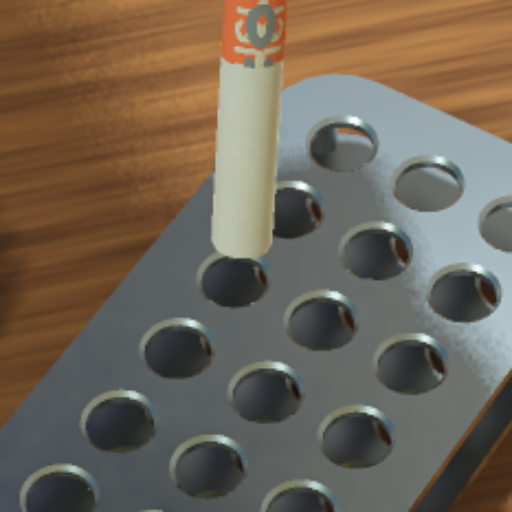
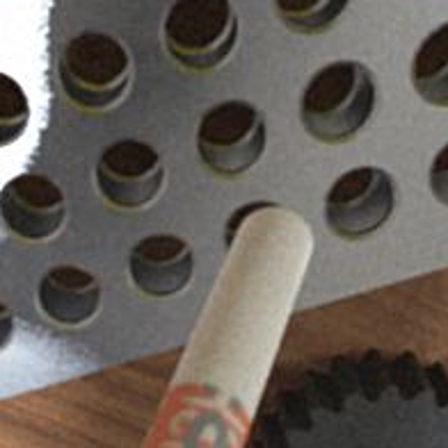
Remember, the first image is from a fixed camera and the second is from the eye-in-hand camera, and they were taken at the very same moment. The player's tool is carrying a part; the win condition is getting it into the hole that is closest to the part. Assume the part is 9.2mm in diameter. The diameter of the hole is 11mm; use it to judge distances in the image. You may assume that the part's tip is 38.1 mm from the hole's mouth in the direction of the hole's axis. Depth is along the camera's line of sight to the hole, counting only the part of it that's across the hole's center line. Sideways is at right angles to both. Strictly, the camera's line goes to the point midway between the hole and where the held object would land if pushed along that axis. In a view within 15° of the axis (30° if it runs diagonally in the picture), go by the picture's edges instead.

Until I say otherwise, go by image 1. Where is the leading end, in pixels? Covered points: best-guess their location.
(241, 246)

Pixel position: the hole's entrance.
(266, 392)

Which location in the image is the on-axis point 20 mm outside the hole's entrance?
(263, 316)

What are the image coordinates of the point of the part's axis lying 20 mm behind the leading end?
(248, 125)

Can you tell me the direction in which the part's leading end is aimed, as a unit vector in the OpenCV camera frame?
[-0.08, 0.87, 0.48]

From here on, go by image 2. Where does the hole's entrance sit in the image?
(231, 140)

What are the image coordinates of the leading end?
(277, 235)

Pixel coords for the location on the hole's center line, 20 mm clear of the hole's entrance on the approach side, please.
(243, 179)

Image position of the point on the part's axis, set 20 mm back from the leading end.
(234, 341)

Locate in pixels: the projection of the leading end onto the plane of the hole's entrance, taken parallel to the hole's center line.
(247, 148)

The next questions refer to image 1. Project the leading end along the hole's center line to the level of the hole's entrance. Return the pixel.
(249, 395)

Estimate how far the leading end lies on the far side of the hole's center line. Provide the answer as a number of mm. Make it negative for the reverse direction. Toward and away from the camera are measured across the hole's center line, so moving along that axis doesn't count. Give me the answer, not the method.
-0.4

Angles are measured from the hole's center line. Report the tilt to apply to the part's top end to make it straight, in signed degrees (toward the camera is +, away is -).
+24°

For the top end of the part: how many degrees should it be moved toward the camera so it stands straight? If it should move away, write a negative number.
+24°

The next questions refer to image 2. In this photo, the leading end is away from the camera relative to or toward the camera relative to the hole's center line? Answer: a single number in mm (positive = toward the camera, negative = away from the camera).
-2.1
